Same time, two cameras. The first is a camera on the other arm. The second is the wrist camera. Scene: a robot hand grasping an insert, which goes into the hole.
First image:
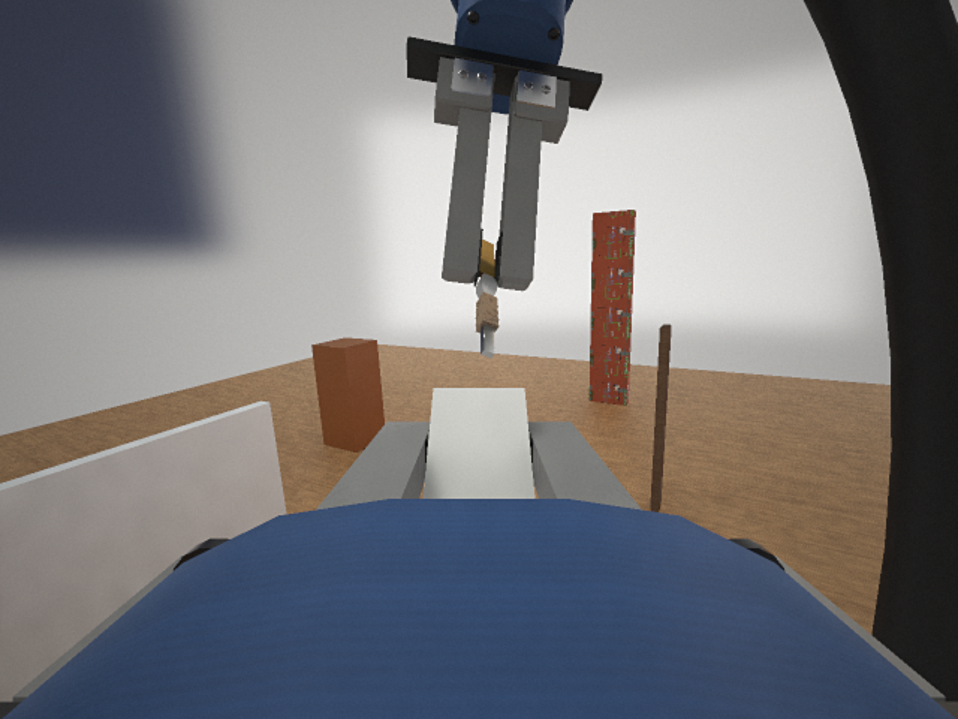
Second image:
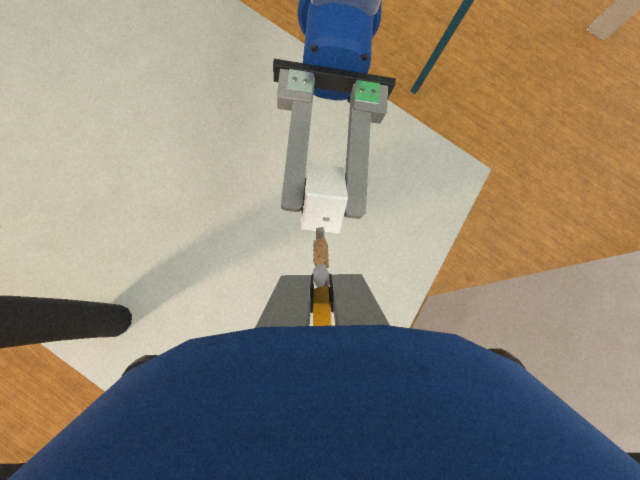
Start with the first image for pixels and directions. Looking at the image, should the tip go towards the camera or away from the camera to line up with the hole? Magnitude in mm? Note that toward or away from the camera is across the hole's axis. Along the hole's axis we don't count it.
Away, 7.9 mm
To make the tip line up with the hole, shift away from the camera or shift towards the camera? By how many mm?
Away, 7.9 mm
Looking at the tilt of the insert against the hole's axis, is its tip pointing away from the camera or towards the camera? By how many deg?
0°
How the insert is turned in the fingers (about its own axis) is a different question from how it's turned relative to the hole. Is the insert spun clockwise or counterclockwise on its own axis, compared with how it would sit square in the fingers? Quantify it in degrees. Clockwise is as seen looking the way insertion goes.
Can't tell exactly from this view: somewhere between 9° counterclockwise and 52° counterclockwise. I'd look again from closer, or from another side.
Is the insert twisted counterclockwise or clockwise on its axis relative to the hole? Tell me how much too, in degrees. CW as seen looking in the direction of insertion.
Hard to tell from this view: probably between 10° clockwise and 32° counterclockwise. A closer look or another angle would help.
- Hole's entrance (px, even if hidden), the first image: [472, 419]
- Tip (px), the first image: [487, 354]
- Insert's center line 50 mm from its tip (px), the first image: [486, 269]
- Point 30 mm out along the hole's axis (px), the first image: [473, 353]
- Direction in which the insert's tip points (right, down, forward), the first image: [0.00, 0.72, -0.70]
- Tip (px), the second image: [320, 228]
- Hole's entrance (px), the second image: [326, 219]
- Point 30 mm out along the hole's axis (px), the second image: [327, 249]
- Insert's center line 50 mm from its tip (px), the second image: [321, 297]
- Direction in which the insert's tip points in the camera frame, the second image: [-0.01, -0.63, 0.77]
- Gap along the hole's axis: 21.5 mm
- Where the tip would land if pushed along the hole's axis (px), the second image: [320, 208]
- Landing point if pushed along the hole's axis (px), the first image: [488, 404]
